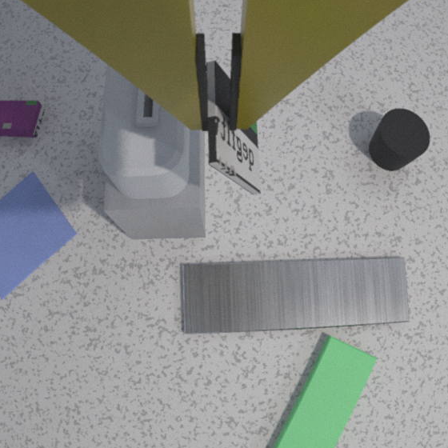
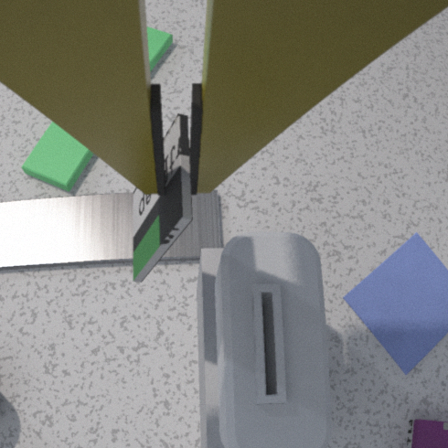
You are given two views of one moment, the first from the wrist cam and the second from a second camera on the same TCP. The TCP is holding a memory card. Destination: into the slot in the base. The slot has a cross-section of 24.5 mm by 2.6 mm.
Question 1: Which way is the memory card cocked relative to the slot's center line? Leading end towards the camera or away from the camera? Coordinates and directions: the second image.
Towards
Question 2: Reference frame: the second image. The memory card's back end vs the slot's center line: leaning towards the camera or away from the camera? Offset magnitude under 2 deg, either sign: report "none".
Away
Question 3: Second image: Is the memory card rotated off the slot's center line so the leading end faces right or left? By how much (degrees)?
Left, 19 deg
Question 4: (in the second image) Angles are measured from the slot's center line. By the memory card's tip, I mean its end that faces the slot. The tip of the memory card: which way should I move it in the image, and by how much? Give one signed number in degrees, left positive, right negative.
-19°
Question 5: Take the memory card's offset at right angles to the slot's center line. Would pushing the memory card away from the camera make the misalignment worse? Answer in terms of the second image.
Yes
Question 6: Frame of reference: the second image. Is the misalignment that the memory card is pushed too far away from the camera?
Yes
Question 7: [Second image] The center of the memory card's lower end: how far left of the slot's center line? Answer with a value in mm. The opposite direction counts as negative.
34.9
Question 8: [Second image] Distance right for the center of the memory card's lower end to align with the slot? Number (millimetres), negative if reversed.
34.9
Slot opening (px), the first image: x=149, y=81
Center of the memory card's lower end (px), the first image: x=255, y=152
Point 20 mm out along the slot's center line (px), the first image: x=138, y=43
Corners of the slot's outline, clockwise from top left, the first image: x=147, y=50, x=156, y=50, x=151, y=116, x=143, y=116
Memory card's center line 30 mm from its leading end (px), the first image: x=215, y=113
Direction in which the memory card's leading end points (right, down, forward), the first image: [0.31, 0.04, 0.95]
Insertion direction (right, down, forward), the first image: [-0.04, 0.14, 0.99]
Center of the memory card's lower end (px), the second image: x=137, y=235
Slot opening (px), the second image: x=269, y=342
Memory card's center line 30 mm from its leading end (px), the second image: x=181, y=168
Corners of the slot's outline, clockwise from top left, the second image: x=261, y=291, x=272, y=291, x=277, y=394, x=266, y=394
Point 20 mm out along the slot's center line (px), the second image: x=287, y=326
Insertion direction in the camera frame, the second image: [-0.04, 0.14, 0.99]
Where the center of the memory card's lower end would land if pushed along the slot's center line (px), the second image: x=138, y=239
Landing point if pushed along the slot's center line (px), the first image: x=254, y=156
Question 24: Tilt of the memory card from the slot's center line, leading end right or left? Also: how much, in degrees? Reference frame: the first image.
Right, 21 deg
